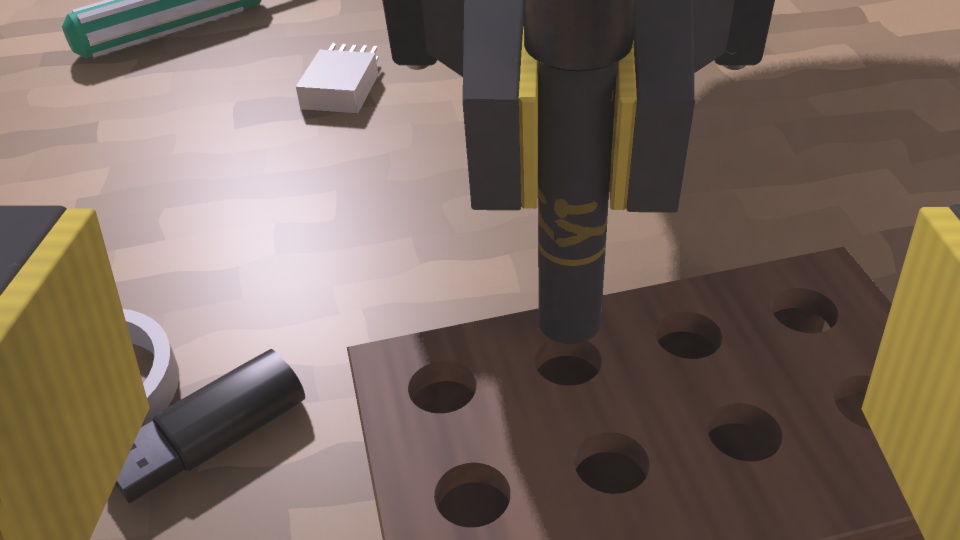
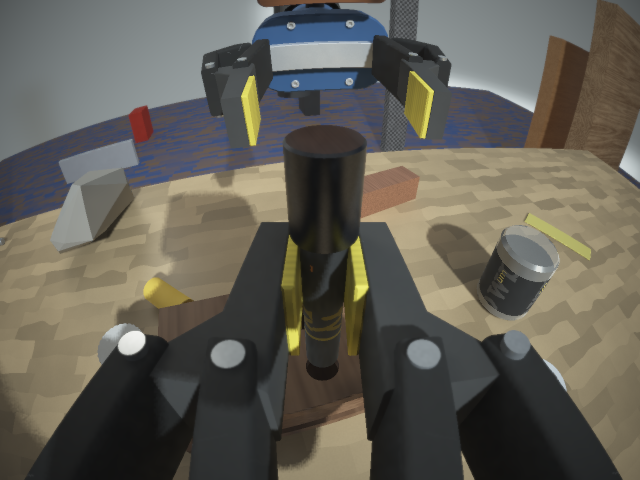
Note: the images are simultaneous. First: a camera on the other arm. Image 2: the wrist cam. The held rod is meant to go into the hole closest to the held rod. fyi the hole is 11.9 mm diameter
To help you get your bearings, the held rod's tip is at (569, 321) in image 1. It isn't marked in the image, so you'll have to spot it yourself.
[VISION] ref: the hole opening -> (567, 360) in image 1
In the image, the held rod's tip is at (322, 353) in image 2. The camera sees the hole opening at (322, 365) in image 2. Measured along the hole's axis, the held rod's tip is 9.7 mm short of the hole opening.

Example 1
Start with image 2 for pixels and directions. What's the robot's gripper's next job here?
It's lined up and straight, so slide it straight in.
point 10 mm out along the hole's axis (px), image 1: (569, 320)
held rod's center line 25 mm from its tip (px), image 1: (573, 205)
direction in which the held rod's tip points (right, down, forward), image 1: [0.04, 0.74, 0.67]
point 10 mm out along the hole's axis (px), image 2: (322, 352)
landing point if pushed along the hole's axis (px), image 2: (322, 365)
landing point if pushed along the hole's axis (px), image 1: (568, 360)
